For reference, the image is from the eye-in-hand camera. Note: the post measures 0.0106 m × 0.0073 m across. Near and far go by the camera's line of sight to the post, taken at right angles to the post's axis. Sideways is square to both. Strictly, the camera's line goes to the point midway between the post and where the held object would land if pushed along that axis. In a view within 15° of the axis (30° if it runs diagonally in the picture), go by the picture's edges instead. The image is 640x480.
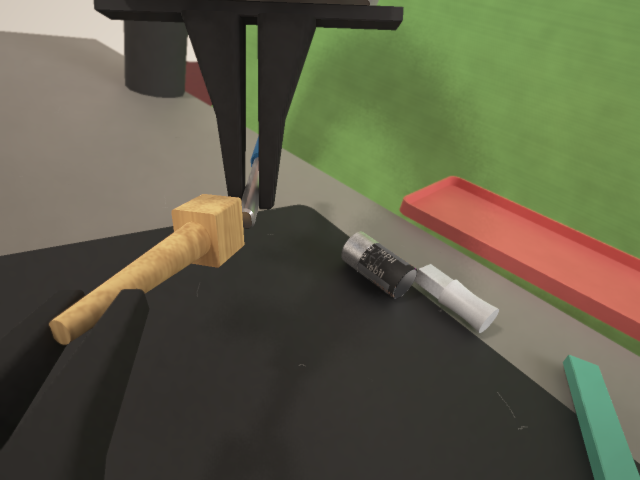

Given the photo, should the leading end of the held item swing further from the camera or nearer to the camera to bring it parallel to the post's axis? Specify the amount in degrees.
4.0 deg nearer

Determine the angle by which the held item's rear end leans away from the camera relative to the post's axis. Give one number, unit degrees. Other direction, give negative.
-4.0

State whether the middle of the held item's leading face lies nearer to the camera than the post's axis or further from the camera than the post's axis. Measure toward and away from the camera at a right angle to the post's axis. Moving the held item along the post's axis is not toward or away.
Nearer
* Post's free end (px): (245, 220)
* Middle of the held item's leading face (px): (223, 220)
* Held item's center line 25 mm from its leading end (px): (189, 243)
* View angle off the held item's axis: 36.0 deg
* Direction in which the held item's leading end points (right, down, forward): [0.28, -0.38, 0.88]
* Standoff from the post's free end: 7.4 mm
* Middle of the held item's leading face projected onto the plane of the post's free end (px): (226, 211)
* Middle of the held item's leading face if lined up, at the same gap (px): (243, 229)
